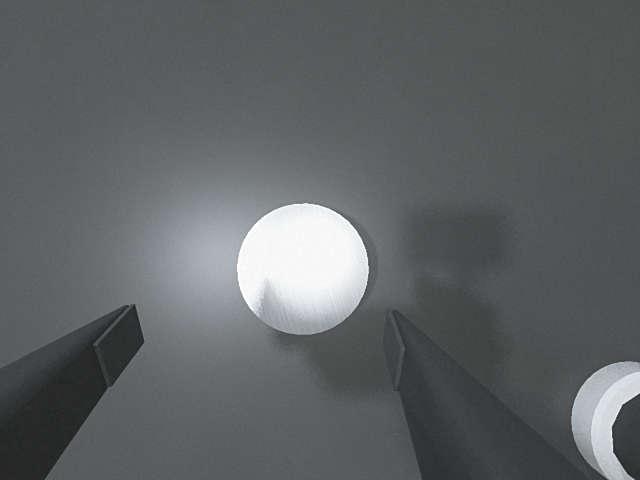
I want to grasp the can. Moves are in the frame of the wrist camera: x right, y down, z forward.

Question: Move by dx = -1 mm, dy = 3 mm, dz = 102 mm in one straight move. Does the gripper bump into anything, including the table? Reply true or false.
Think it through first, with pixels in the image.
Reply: Path of the gripper's tip: (263, 325) to (288, 289)
Height above the table: 126 mm to 25 mm
After 88 mm, a finger hits the can at (354, 304).
Answer: true
